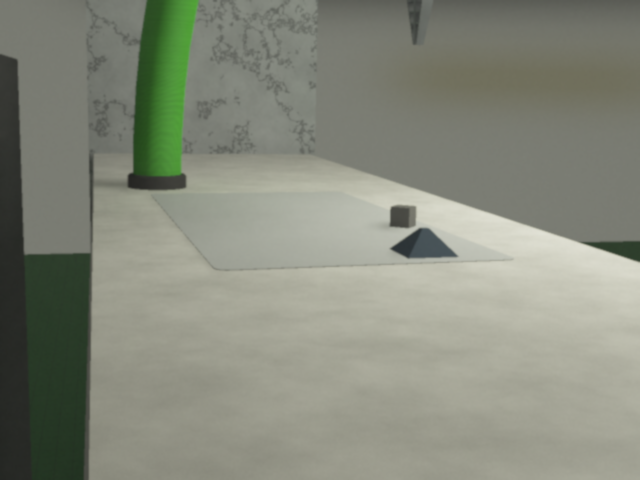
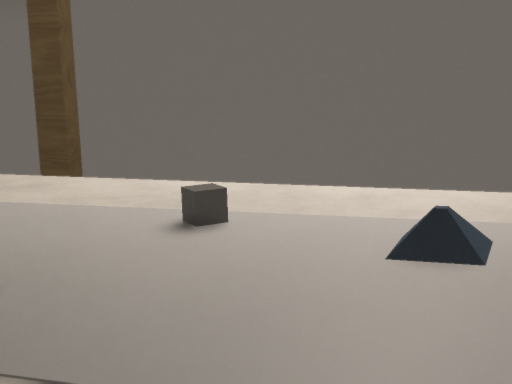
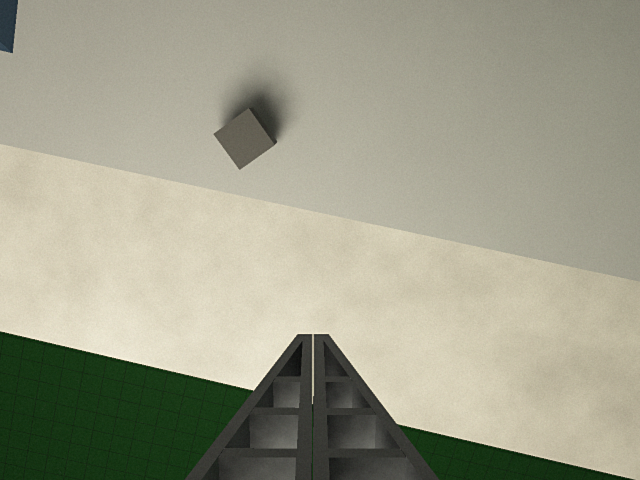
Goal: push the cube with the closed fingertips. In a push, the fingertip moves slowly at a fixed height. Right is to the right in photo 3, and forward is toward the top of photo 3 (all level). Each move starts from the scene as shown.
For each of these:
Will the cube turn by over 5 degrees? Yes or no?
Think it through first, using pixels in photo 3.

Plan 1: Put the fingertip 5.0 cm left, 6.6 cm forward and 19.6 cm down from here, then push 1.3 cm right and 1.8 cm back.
Center of mass: [246, 138]
Path: [221, 84] to [245, 118]
Looking along the push, its line passes 0.6 cm left of the center of mass.
Pushing on the left turns it clockwise.
Answer: Yes

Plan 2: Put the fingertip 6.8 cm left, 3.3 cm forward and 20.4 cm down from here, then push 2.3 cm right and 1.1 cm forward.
Center of mass: [246, 138]
Path: [193, 145] to [232, 125]
Looking along the push, its line passes 1.0 cm left of the center of mass.
Pushing on the left turns it clockwise.
Answer: Yes
